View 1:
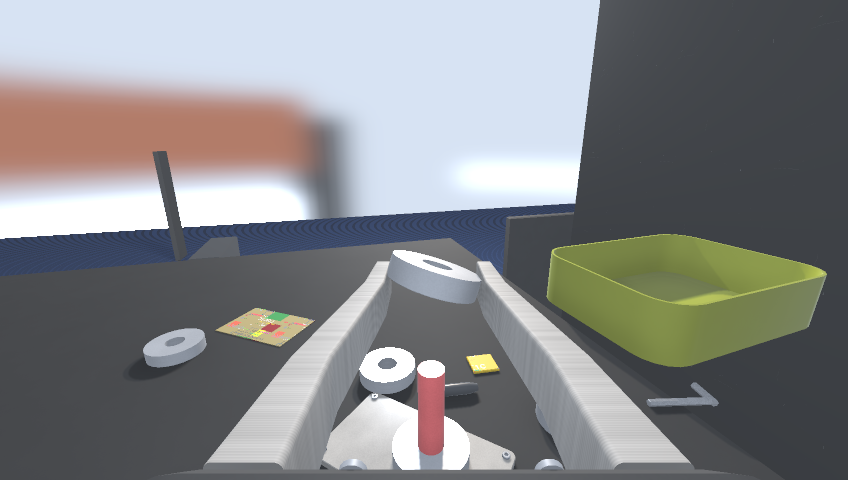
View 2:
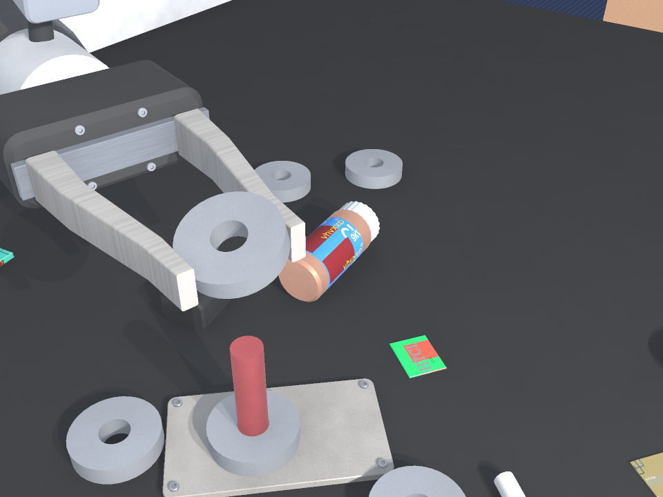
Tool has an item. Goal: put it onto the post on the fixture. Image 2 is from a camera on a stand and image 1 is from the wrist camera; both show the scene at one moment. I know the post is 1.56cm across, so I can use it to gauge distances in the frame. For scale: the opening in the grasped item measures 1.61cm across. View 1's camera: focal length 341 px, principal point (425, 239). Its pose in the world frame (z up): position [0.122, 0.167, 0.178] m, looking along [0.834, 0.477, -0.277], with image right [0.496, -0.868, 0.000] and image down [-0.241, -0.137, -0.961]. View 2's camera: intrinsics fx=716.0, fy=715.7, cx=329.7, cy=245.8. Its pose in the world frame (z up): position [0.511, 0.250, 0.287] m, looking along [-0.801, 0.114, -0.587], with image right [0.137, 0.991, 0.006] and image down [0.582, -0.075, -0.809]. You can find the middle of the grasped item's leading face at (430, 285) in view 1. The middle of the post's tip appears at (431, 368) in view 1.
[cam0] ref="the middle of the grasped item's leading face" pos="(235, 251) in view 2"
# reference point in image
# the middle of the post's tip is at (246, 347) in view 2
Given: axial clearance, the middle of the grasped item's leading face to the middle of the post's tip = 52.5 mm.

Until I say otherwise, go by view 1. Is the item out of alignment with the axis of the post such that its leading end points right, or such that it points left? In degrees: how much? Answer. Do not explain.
17° left
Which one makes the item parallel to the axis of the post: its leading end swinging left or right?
Right
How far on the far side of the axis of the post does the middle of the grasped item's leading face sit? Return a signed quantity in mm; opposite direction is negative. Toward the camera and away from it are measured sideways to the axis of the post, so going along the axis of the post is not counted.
-4
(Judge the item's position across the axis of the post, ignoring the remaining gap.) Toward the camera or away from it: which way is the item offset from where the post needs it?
Toward
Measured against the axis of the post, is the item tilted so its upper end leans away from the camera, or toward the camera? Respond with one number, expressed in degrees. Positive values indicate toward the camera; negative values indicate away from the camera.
-11
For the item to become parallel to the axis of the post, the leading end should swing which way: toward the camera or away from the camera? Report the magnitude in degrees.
11° away
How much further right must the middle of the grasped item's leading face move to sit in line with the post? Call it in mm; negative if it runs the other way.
1
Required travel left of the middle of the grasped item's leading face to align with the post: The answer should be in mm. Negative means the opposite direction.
-1
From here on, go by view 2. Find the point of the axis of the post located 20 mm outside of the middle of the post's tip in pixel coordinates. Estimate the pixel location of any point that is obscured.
(243, 314)
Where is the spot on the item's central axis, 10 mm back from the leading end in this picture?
(229, 237)
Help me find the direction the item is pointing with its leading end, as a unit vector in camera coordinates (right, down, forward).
[0.12, 0.58, 0.81]
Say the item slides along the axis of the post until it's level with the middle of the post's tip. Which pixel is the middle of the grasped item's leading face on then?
(243, 342)
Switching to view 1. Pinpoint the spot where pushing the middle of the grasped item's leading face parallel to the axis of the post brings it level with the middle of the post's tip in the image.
(430, 373)
